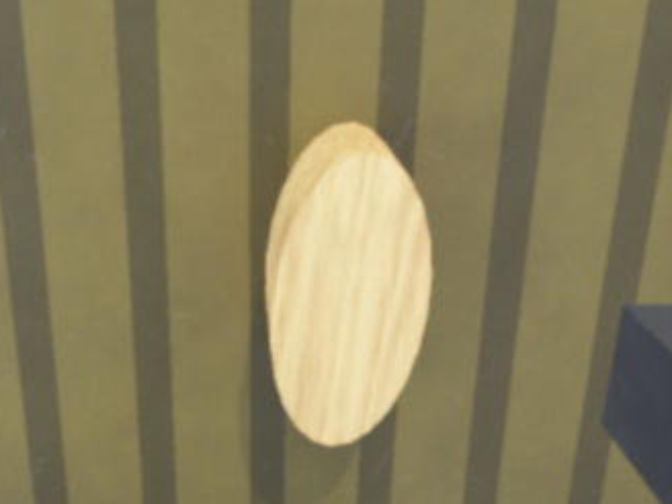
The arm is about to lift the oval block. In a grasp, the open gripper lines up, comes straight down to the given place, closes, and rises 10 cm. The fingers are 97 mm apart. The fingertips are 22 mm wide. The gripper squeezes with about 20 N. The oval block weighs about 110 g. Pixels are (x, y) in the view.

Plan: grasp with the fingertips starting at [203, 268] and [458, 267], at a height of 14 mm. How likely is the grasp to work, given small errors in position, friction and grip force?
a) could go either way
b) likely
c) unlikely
b
